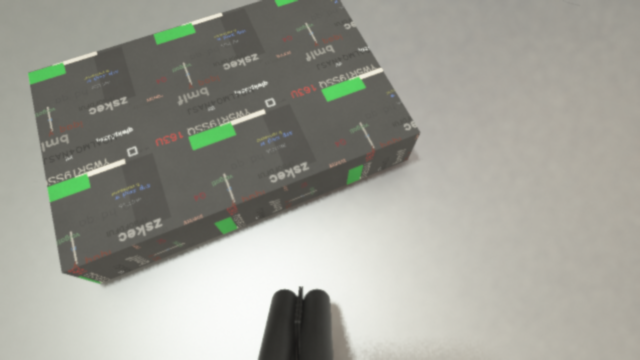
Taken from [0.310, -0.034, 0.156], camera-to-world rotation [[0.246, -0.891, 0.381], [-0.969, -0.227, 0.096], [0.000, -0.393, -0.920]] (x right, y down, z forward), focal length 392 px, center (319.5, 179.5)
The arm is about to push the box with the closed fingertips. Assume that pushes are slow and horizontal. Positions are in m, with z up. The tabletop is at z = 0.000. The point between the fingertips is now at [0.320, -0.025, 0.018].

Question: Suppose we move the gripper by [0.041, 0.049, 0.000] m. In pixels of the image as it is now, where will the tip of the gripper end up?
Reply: [207, 169]

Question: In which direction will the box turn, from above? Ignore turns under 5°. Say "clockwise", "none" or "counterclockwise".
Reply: clockwise

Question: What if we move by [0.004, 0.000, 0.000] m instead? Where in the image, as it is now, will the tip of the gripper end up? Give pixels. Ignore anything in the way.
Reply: [304, 298]
